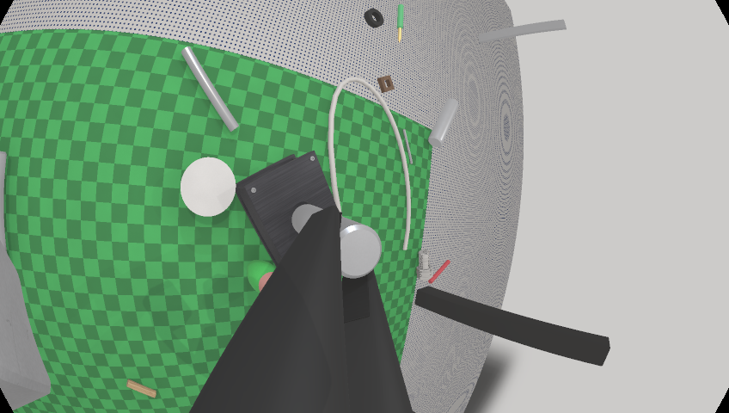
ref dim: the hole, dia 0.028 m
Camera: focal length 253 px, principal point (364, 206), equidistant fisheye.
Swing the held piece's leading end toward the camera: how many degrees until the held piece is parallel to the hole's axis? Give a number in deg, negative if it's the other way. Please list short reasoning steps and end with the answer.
If it were straight, the held piece would be seen about 30° from end-on
It's seen about 15° from end-on
Its tail end leans 30 - 15 = 15° toward the camera, so its leading end points away from the camera
So: 15
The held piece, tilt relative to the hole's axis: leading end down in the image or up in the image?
up
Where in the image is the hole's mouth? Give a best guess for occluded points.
(303, 217)
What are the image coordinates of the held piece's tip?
(306, 219)
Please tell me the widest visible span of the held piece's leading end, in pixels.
26 px
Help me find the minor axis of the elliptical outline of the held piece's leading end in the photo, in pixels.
25 px
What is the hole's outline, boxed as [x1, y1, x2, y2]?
[289, 201, 317, 233]
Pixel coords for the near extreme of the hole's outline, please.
(290, 213)
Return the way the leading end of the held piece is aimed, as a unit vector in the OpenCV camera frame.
[-0.44, -0.10, 0.89]
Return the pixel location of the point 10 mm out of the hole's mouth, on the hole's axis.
(309, 219)
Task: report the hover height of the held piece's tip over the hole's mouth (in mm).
6.4 mm
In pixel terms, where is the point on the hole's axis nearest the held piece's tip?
(307, 218)
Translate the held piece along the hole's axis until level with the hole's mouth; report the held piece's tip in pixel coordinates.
(303, 218)
